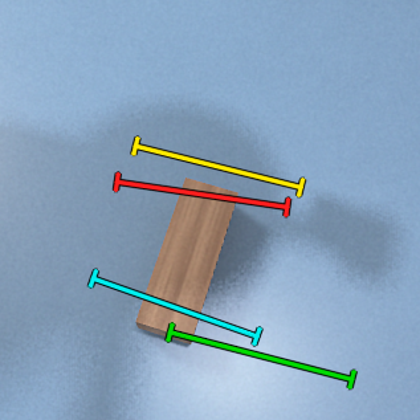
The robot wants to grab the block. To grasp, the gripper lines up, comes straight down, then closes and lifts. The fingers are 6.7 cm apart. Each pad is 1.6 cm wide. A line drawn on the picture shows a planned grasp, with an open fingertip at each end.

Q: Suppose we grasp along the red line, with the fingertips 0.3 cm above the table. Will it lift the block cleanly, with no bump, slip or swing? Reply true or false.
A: true
